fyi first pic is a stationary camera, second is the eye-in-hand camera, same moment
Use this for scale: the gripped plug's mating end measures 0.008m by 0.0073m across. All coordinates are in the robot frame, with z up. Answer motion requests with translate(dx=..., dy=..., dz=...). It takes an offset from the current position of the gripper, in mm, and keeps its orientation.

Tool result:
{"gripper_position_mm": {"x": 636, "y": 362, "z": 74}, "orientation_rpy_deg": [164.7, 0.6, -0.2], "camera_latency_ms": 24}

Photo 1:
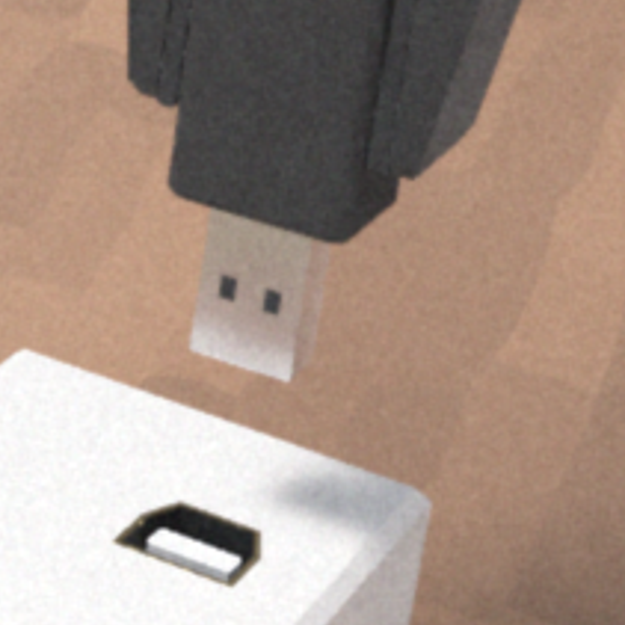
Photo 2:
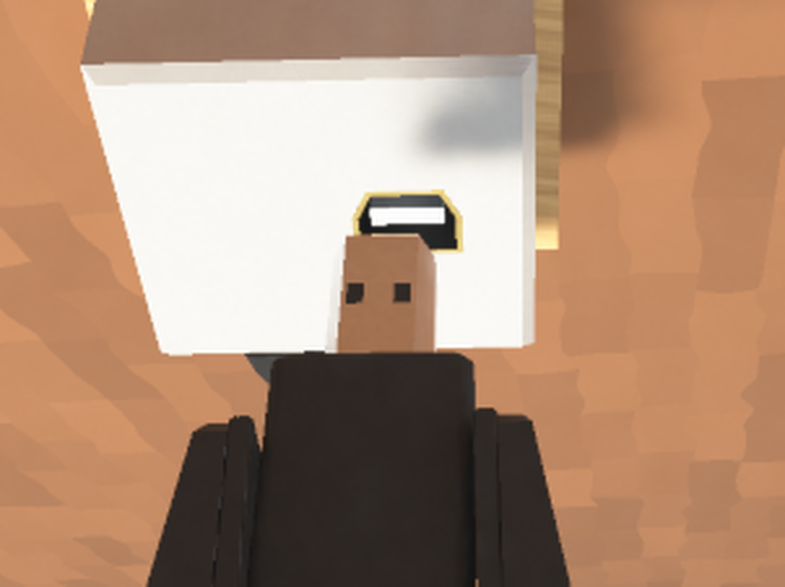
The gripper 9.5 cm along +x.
translate(dx=95, dy=0, dz=0)
